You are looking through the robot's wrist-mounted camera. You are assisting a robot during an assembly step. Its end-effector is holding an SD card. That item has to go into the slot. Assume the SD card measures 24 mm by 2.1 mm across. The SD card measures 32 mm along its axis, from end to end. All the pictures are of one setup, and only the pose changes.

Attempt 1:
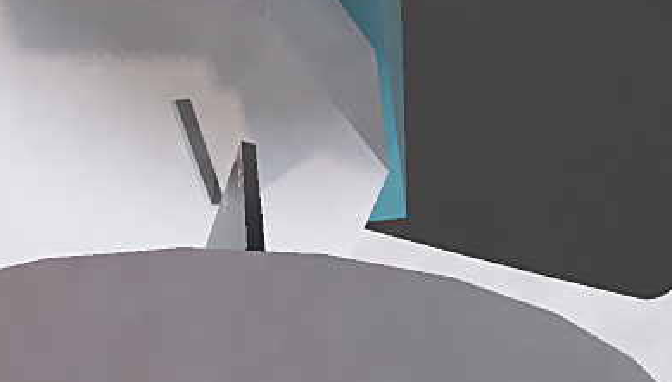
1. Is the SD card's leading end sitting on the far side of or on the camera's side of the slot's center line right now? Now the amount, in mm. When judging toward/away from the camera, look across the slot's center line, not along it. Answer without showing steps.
3.4 mm to the camera's side
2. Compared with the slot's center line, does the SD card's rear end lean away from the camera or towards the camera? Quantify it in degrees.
23° towards
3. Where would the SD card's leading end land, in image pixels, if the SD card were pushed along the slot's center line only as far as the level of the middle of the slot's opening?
(230, 146)

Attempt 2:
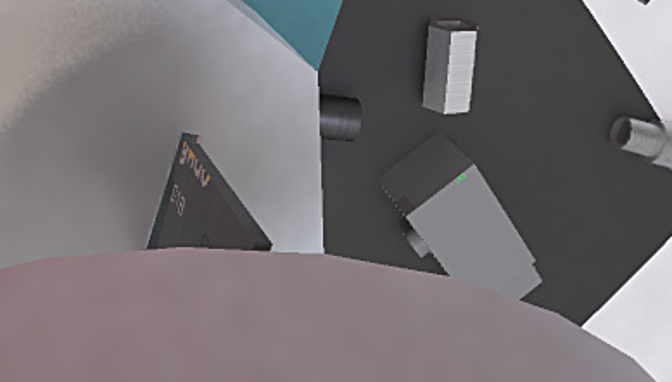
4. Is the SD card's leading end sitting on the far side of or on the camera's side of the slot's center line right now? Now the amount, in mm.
0.1 mm to the far side
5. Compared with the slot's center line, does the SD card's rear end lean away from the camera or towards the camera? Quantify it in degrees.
4° towards
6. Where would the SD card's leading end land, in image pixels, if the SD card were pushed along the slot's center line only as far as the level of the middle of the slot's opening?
(168, 209)

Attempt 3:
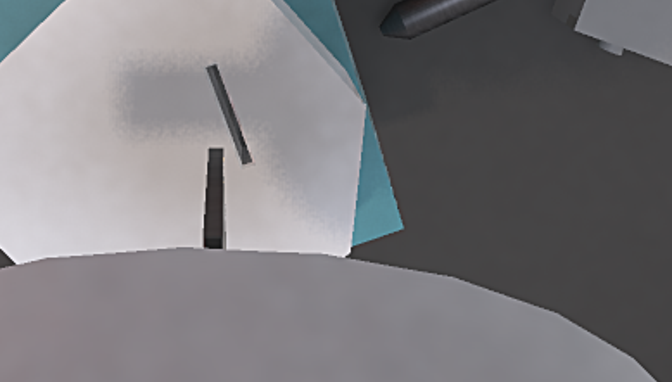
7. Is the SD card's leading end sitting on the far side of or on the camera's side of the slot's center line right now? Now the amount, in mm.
3.8 mm to the camera's side
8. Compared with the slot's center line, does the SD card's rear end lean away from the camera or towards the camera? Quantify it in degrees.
3° towards
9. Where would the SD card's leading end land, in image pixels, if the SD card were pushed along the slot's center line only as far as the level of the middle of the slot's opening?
(220, 100)

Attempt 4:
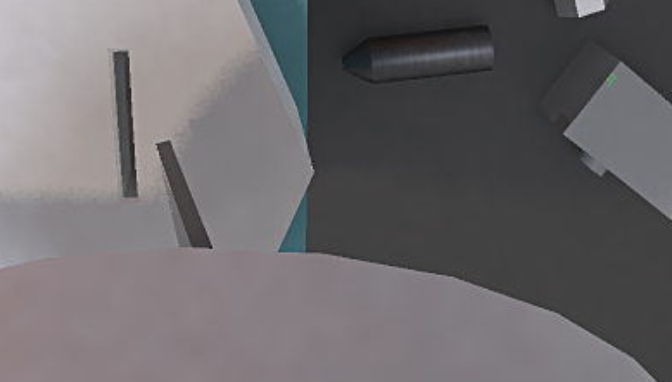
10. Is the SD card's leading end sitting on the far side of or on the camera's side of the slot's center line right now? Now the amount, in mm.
7.0 mm to the far side
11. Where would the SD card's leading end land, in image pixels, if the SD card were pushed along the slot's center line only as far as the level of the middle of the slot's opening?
(182, 183)

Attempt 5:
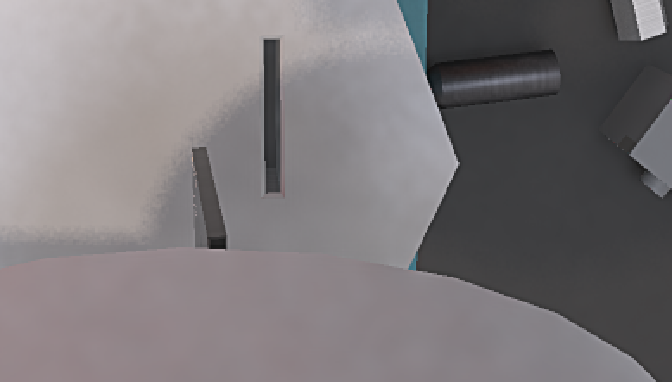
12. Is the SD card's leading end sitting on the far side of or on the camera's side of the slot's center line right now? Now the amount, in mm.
13.5 mm to the far side
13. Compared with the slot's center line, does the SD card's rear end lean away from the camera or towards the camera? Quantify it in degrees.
0°
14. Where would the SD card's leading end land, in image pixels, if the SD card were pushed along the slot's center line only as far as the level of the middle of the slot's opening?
(203, 205)

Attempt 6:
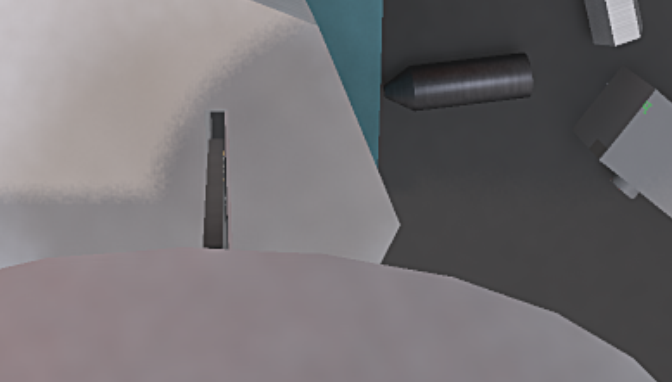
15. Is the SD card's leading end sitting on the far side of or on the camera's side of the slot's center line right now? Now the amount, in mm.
0.0 mm
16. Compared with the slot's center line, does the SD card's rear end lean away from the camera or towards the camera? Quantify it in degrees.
0°
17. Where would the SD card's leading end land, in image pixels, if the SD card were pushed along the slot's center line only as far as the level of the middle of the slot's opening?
(218, 185)

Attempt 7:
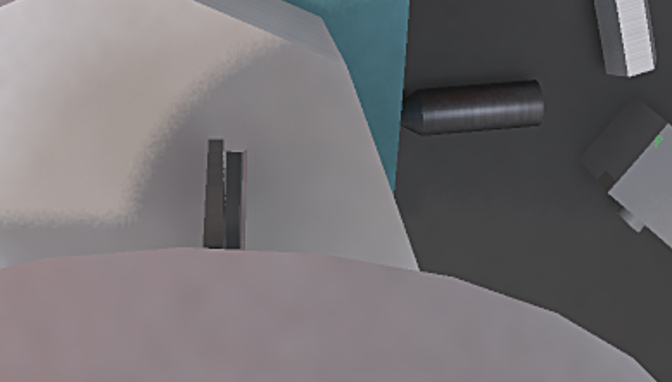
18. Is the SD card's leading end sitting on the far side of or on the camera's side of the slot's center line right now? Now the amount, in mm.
3.1 mm to the camera's side
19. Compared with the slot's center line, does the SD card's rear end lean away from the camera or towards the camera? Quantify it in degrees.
0°
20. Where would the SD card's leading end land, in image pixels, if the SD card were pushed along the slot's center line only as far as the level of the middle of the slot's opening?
(218, 210)

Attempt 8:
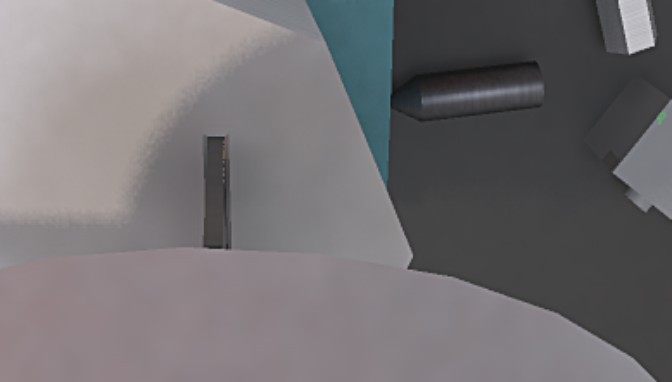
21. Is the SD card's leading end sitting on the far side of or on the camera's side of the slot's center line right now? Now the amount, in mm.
0.1 mm to the camera's side
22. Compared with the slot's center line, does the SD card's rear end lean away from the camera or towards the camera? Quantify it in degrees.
0°
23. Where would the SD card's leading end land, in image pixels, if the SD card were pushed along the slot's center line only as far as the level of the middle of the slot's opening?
(218, 214)
